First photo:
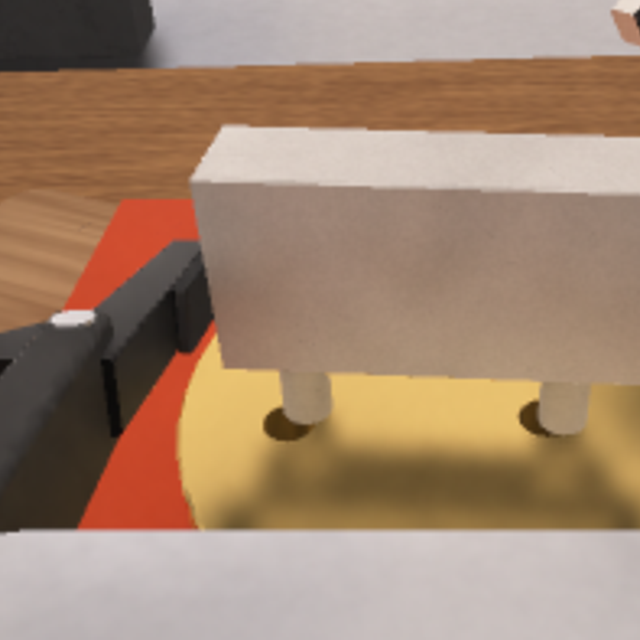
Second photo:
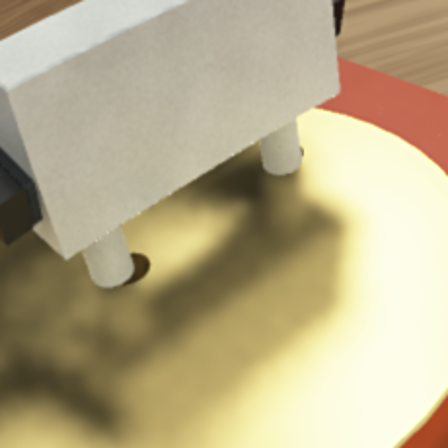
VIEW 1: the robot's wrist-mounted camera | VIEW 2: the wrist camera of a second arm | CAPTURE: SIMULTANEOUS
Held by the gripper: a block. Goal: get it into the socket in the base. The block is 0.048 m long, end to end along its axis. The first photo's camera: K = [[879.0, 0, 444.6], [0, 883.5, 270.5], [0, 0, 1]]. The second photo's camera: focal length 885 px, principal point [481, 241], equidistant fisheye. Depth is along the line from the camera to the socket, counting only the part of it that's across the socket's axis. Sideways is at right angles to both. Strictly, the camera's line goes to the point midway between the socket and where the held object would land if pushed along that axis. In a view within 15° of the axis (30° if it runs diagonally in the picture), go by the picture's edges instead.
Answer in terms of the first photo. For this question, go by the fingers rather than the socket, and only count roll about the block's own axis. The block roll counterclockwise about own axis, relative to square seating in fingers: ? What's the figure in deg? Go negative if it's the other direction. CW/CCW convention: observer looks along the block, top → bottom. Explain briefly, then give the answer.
Across its bottom, its midline runs from [285, 408] to [585, 420]
Square in the fingers, that would run from [283, 415] to [584, 414]
So it's rolled about 4° clockwise
Answer: -4
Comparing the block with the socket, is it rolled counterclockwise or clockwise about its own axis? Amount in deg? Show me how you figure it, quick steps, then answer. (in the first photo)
Across its bottom, its midline runs from [285, 408] to [585, 420]
Matched to the socket, that would run from [283, 417] to [584, 411]
So it's rolled about 5° clockwise
Answer: clockwise, 5°
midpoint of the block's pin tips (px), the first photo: [434, 414]
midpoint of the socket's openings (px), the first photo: [417, 420]
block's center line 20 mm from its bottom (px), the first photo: [434, 320]
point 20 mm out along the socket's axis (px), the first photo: [416, 325]
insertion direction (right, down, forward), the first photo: [-0.01, 0.83, 0.56]
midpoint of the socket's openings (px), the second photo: [209, 207]
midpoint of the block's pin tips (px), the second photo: [202, 216]
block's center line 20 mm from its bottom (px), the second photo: [182, 131]
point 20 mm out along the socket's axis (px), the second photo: [190, 123]
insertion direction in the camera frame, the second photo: [-0.01, 0.75, 0.66]
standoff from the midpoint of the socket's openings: 0.2 mm
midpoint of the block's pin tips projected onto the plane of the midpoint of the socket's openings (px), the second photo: [202, 217]
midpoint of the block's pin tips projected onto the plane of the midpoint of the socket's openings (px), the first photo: [434, 415]
